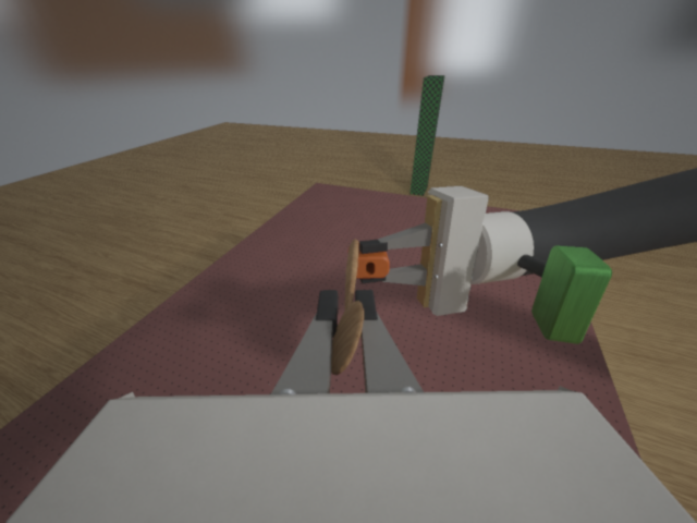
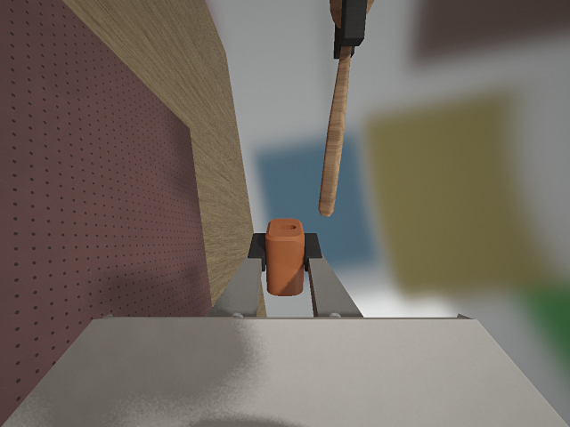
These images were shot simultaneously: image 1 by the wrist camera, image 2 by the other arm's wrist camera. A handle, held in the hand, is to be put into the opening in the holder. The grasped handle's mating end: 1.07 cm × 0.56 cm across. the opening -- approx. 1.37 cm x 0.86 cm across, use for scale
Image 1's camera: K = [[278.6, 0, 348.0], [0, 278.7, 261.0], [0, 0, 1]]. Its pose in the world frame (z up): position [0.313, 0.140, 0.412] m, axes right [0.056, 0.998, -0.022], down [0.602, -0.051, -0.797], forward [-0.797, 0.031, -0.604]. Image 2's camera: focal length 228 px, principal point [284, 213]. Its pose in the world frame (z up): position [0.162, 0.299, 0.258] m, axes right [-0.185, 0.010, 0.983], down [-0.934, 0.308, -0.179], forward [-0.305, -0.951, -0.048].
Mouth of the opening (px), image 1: [370, 268]
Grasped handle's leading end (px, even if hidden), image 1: [353, 243]
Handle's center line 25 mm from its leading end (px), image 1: [353, 253]
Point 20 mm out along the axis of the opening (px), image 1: [372, 279]
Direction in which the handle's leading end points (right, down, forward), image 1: [0.04, -0.37, 0.93]
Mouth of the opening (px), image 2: [285, 227]
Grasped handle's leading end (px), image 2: [325, 215]
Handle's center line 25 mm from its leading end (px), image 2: [329, 178]
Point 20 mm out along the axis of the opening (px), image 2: [285, 195]
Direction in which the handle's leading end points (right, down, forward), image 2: [-0.08, 0.97, 0.22]
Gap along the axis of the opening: 3.0 mm
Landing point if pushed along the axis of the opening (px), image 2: [324, 219]
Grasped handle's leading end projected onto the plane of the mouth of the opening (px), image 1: [353, 242]

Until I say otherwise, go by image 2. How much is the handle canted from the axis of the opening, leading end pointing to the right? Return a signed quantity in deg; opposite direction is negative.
-4

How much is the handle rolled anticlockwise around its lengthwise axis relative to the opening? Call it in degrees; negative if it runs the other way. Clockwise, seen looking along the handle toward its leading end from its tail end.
-32

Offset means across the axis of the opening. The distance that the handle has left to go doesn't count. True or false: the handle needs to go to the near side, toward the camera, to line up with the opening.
True

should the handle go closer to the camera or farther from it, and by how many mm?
closer to the camera, 17.7 mm

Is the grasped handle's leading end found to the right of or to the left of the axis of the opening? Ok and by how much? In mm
Right, 25.4 mm

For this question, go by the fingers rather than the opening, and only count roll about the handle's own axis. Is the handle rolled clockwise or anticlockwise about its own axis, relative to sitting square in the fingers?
Clockwise

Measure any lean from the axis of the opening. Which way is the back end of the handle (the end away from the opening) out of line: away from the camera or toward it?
Away from the camera

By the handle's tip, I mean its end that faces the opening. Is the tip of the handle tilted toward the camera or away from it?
toward

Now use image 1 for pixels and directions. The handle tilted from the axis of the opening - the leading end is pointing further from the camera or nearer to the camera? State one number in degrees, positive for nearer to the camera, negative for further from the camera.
-5

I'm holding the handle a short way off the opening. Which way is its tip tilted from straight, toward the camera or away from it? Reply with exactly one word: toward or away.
away

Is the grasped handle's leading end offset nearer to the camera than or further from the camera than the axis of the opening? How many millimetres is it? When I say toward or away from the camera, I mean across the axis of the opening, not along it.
Nearer, 28.6 mm
